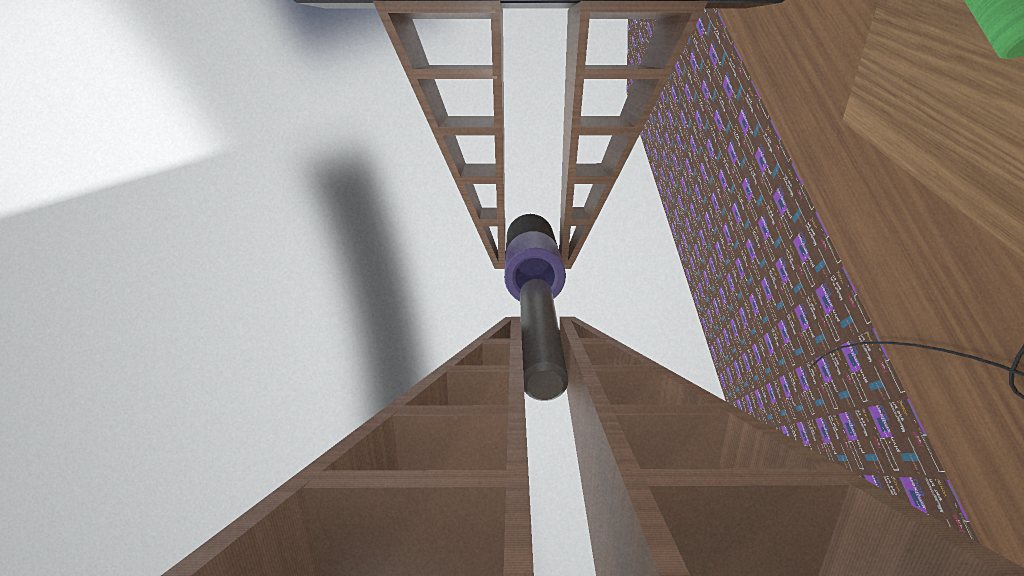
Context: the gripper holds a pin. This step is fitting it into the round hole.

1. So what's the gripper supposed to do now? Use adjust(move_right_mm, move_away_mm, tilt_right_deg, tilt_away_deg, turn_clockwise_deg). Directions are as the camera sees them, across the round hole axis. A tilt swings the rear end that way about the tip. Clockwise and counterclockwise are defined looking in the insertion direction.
adjust(0.3, -2.9, 1, -1, 0)

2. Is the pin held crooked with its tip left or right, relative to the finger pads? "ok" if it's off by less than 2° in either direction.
ok

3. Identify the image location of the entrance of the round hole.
[535, 277]

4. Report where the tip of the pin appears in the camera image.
[536, 292]

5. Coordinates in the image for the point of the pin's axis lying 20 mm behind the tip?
[538, 321]

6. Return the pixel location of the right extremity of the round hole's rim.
[555, 275]

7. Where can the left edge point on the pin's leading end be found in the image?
[524, 293]

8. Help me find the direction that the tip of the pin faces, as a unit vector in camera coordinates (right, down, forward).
[0.00, -0.40, 0.92]

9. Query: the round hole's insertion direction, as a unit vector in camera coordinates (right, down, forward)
[-0.01, -0.38, 0.92]

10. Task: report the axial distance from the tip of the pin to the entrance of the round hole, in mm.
5.1

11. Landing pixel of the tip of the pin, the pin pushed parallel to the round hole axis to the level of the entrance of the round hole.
[535, 286]

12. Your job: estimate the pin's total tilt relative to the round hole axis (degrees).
1
